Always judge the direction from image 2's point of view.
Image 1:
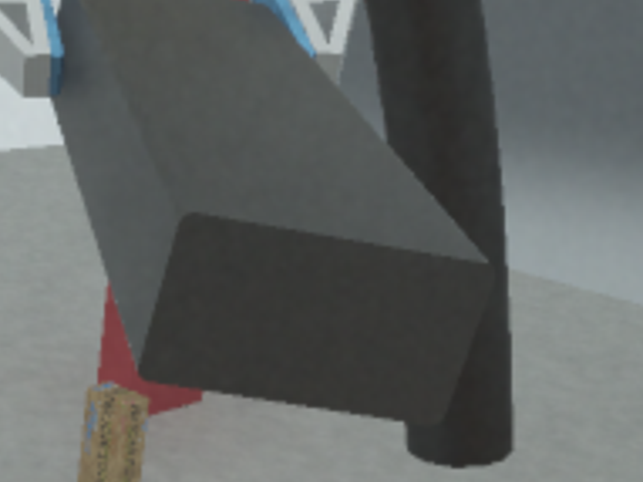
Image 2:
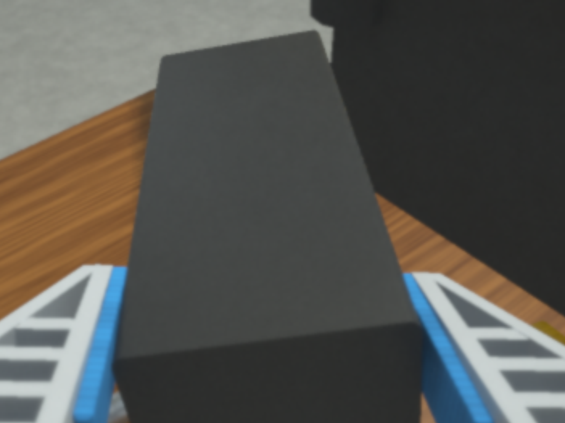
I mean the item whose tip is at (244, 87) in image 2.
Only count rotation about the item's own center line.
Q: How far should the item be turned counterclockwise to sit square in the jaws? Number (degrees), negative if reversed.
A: -11

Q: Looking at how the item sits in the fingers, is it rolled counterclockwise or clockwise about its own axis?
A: Counterclockwise
